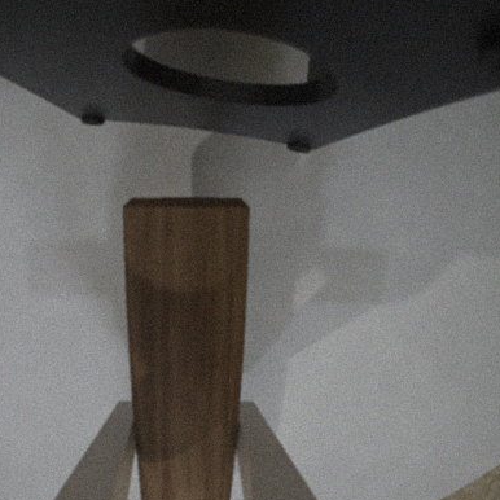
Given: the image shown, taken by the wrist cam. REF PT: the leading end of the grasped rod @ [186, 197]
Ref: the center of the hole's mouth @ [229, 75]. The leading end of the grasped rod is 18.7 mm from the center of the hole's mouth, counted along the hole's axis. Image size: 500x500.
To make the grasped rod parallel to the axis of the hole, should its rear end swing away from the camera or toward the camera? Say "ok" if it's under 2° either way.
ok
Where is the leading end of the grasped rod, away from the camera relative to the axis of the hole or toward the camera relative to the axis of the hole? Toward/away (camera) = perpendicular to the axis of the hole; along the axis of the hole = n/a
Away
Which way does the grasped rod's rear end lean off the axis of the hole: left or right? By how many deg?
Right, 8°
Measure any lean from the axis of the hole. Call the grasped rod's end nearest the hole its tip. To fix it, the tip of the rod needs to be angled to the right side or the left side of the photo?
It needs to be angled to the right side.
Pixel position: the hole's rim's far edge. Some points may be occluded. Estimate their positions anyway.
[222, 101]
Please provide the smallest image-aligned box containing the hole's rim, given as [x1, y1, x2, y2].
[122, 29, 337, 106]
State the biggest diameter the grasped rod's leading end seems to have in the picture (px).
110 px
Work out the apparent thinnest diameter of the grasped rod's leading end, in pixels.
2 px
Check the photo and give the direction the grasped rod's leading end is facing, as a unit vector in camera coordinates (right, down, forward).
[0.00, -0.96, -0.28]
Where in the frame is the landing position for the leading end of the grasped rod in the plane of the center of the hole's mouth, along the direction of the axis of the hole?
[197, 119]
